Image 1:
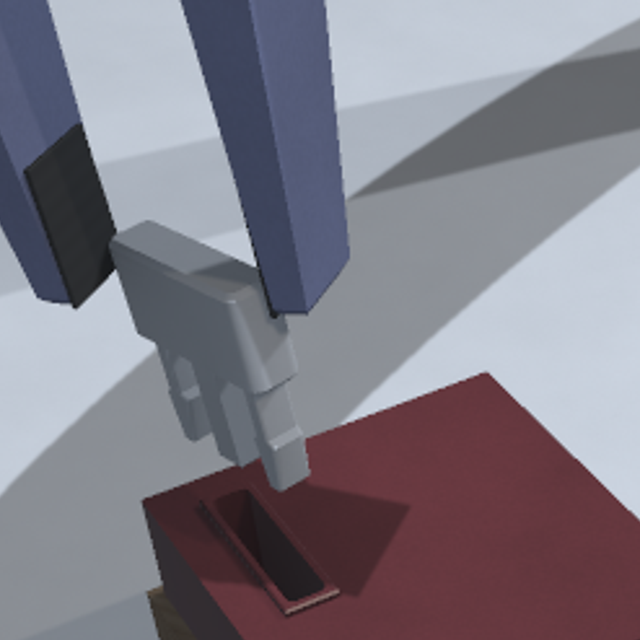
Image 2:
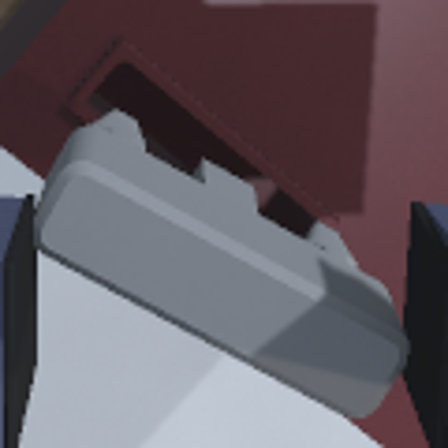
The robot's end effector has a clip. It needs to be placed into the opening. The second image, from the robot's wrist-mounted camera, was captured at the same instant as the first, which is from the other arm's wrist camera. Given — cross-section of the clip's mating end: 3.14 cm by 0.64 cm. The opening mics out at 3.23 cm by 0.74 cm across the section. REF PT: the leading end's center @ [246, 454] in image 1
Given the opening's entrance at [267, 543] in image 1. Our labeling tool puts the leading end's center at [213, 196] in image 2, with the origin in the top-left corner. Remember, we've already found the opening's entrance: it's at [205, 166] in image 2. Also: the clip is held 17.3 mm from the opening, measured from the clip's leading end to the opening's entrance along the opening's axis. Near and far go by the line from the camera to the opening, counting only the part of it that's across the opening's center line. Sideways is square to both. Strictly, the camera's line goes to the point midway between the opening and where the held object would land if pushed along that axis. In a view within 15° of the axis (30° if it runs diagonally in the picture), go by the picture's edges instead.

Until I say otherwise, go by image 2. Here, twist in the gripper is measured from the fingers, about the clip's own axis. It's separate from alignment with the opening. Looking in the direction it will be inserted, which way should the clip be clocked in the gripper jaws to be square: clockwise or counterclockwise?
Counterclockwise
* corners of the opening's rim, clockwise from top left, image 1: [209, 501], [246, 487], [328, 588], [289, 603]
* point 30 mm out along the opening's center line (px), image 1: [240, 397]
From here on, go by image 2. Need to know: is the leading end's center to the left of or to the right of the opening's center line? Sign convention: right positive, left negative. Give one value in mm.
-0.9
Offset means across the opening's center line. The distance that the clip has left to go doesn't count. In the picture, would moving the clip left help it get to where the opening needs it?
No
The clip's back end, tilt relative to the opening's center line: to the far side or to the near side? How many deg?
near side, 6 degrees
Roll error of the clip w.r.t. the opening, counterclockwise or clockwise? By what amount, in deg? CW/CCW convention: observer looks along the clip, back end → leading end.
counterclockwise, 12 degrees
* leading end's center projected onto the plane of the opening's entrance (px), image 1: [261, 535]
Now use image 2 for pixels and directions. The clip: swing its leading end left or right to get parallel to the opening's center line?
left
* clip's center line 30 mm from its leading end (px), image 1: [196, 285]
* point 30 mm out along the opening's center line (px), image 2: [251, 248]
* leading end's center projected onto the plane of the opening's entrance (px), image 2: [189, 153]
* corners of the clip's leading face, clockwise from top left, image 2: [113, 107], [340, 234], [309, 283], [84, 159]
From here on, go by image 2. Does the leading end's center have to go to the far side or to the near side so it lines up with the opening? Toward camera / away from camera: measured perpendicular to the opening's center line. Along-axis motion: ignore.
far side
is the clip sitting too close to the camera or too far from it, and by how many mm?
too close to the camera, 2.3 mm
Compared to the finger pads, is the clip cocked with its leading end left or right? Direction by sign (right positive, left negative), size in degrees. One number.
0
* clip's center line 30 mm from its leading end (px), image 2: [220, 279]
